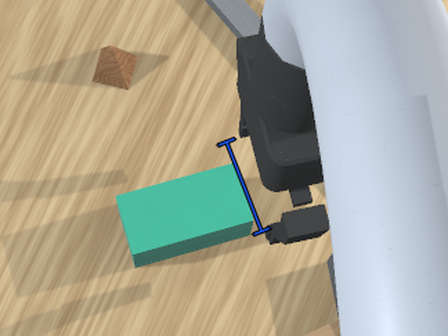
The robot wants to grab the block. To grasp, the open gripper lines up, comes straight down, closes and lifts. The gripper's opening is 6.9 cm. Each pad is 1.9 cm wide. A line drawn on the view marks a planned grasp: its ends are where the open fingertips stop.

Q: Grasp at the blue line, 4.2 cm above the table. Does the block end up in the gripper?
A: No
